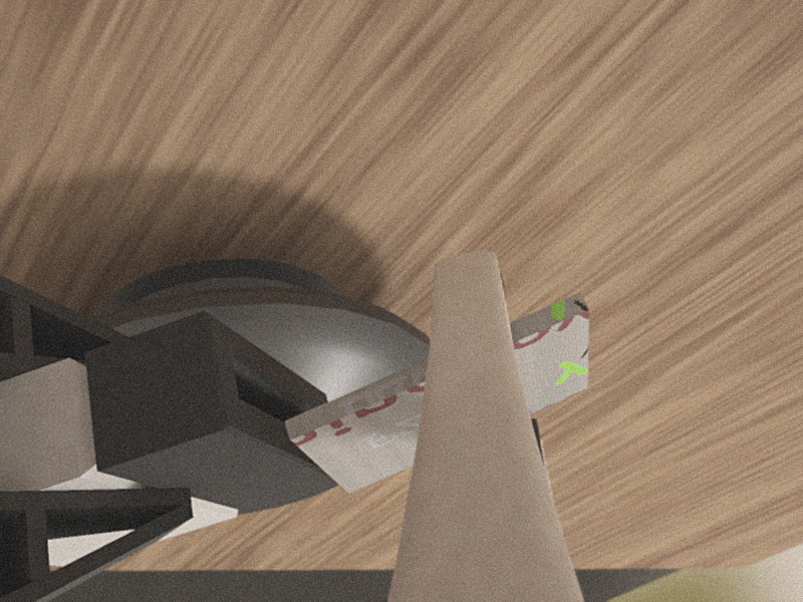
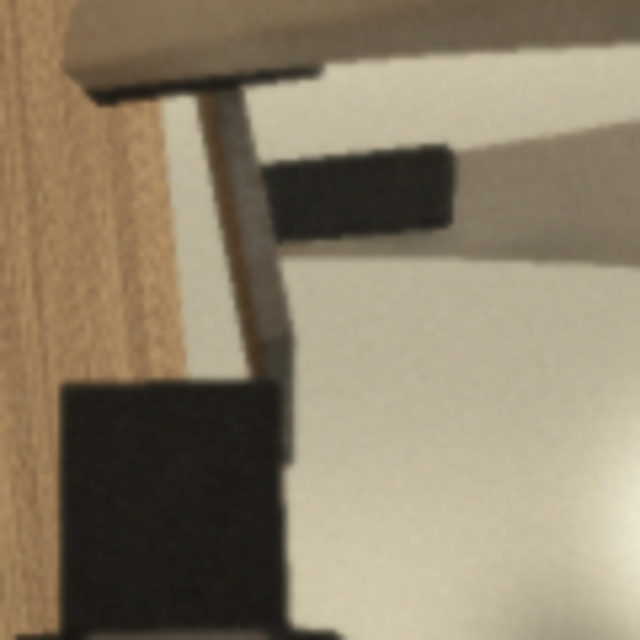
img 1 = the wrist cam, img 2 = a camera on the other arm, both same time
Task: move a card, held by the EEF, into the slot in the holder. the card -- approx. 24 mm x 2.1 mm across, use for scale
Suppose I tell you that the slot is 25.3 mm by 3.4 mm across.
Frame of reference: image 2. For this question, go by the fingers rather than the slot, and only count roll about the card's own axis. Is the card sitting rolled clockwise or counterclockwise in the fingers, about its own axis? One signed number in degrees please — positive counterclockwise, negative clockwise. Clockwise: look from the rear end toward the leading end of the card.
23
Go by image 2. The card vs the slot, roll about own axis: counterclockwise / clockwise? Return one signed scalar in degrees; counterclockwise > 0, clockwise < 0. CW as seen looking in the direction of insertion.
-3
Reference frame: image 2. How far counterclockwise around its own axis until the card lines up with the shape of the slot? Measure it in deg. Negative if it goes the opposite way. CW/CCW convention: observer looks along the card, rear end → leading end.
3
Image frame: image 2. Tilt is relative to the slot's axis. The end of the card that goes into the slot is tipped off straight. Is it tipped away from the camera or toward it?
toward
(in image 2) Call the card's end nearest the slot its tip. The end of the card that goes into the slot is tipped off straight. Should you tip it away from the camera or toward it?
away
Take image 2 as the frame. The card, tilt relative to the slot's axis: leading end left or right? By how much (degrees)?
right, 8°
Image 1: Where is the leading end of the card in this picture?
x=319, y=461
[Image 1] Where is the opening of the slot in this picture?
x=286, y=407
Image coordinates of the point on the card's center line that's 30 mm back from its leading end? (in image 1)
x=568, y=352
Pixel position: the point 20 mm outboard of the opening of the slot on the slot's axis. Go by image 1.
x=451, y=352
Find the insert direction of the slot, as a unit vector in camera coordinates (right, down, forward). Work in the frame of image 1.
[-0.94, 0.32, 0.15]
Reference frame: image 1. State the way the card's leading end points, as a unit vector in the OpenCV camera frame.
[-0.92, 0.40, -0.01]
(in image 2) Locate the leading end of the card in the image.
x=279, y=409
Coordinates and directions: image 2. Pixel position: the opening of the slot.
x=171, y=449
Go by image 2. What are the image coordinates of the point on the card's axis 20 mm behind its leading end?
x=227, y=148
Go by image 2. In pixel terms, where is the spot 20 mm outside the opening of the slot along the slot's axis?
x=165, y=166
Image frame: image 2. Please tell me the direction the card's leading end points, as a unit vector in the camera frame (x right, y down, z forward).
[0.16, 0.86, -0.48]
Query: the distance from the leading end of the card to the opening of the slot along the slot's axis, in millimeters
2.5 mm
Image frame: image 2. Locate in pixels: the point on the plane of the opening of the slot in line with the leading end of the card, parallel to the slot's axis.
x=281, y=447
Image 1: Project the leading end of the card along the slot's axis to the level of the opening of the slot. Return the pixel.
x=298, y=468
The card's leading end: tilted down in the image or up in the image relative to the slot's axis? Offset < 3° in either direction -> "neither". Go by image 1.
down
